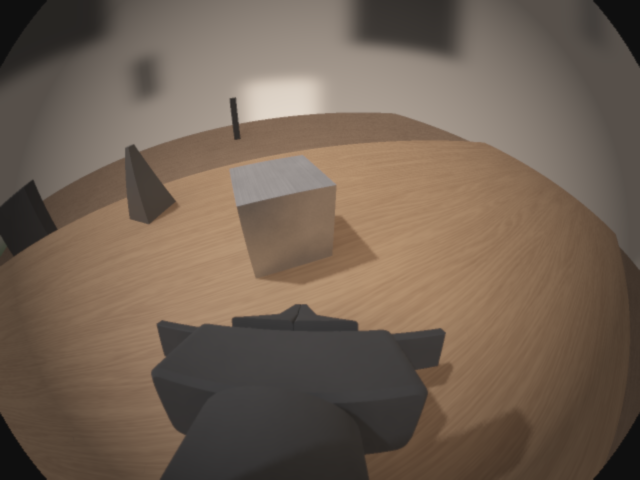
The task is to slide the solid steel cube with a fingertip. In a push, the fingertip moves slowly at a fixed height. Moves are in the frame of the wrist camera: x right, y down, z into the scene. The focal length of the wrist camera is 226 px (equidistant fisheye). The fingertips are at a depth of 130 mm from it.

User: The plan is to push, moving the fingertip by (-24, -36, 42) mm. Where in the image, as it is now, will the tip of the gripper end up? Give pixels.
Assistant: (274, 251)

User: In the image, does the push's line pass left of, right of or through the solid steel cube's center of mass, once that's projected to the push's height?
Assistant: Left of it

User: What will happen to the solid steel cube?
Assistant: It slides, and turns clockwise by about 10° (seen from above).
